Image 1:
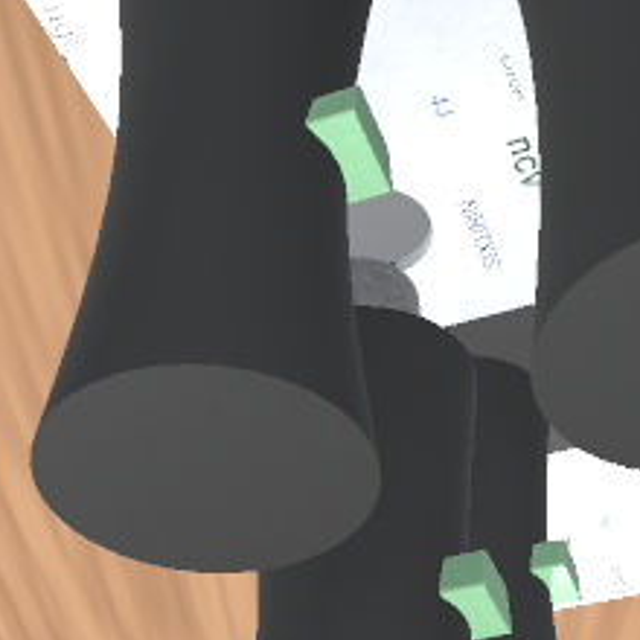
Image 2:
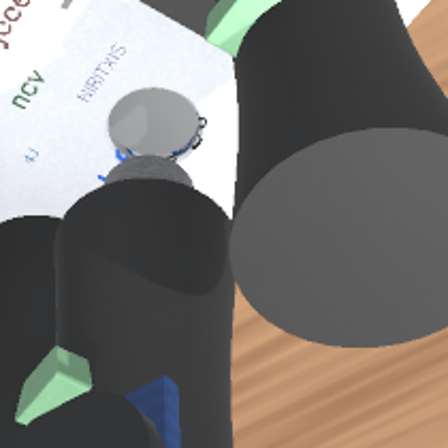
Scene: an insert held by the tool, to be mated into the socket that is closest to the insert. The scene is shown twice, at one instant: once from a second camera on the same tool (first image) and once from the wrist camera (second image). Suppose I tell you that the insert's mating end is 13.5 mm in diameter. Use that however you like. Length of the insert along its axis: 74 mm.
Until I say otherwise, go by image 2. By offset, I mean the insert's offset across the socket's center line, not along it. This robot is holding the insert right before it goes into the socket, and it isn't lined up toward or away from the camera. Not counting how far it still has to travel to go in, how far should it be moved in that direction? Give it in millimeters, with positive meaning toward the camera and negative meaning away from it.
+2 mm

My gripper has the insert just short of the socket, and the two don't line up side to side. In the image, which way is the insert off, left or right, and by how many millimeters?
Left, 1 mm
